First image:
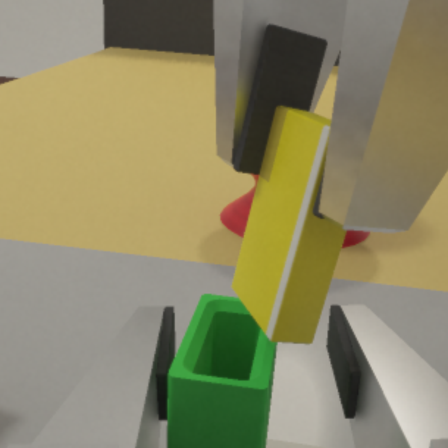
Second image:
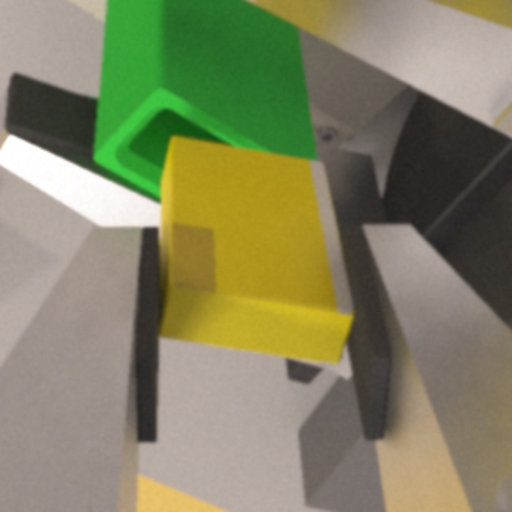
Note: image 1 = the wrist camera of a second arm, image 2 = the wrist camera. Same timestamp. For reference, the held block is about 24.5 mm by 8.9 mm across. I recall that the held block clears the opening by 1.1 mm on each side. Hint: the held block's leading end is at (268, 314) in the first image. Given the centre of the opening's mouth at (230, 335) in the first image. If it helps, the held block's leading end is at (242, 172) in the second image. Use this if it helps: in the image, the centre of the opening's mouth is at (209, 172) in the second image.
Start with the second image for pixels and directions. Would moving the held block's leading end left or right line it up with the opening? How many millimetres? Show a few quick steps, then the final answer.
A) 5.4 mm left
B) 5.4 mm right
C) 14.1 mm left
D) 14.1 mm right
Leading end at (242, 172), opening at (209, 172)
Gap along the axis ≈ 6.4 mm
Pushed straight in, it lands at (240, 146)
Its miss has a component of 32.7 px right
Scale that way ≈ 6.11 px/mm
Offset = 32.7 / 6.11 = 5.4 mm
So: A

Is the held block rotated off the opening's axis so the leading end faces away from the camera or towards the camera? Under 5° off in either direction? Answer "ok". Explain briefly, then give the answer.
If it were straight, the held block would be seen about 41° from end-on
It's seen about 30° from end-on
Its rear end leans 41 - 30 = 11° towards the camera, so its leading end points away from the camera
So: Away

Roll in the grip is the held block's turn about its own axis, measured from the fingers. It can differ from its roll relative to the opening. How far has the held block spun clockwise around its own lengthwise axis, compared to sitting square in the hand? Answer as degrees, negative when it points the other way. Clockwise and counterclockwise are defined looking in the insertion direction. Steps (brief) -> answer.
Across its leading end, its midline runs from (168, 159) to (314, 184)
Square in the fingers, that would run from (167, 172) to (317, 172)
So it's rolled about 12° clockwise
So: 12

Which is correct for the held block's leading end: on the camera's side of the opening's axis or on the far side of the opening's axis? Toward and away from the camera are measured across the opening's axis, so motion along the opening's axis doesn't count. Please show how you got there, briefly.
The second image: leading end at (242, 172), opening at (209, 172)
The first image: leading end at (268, 314), opening at (230, 335)
Let g be the gap along the axis, d the offset away from the second image's camera, and s the offset to the right in the second image
s ≈ 5.4 mm
In the second image it looks 0.2 mm out along the axis: 0.66 g + 0.75 d - 0.02 s = 0.2
In the first image it looks 4.7 mm out along the axis: 0.86 g - 0.29 d - 0.43 s = 4.7
Solving: g = 6.4 mm, d = -5.2 mm
So: Camera's side

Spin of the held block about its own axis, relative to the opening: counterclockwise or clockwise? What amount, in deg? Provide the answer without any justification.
Counterclockwise, 26°

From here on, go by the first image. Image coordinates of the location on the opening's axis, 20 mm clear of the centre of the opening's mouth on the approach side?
(237, 247)

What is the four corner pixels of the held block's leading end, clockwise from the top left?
(232, 288), (266, 292), (310, 344), (271, 341)

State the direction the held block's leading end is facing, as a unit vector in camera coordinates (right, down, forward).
[-0.23, 0.92, 0.31]

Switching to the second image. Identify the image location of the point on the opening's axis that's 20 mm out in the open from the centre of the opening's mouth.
(212, 257)

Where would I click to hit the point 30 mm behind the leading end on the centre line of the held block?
(252, 281)

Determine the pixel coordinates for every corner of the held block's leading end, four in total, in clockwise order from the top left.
(173, 137), (321, 163), (308, 206), (164, 181)

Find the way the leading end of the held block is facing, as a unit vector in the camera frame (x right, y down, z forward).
[-0.03, -0.47, 0.88]

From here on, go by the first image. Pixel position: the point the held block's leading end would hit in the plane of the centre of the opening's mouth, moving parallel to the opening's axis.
(265, 341)

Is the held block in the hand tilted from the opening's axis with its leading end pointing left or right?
Left
